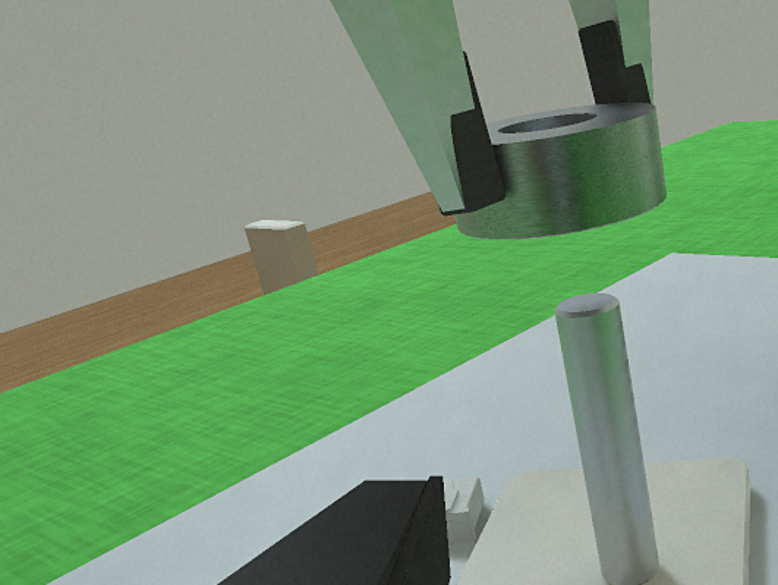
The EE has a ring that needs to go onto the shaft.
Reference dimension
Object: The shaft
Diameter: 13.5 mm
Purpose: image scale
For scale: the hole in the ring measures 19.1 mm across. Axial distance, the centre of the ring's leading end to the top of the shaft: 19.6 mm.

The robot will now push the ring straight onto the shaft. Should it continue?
Yes. It's lined up and straight, so push it straight on.
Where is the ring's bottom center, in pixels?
(562, 210)
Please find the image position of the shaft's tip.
(586, 302)
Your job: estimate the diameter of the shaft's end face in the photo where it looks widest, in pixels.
57
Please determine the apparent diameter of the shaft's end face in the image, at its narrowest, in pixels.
17
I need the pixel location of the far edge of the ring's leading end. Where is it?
(559, 191)
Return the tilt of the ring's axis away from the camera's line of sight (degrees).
78
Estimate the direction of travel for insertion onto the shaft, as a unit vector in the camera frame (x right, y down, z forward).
[0.14, 0.92, 0.37]
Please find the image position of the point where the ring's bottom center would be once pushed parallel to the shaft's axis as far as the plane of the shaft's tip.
(578, 305)
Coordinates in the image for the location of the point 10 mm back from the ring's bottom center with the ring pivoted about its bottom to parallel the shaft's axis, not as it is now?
(553, 159)
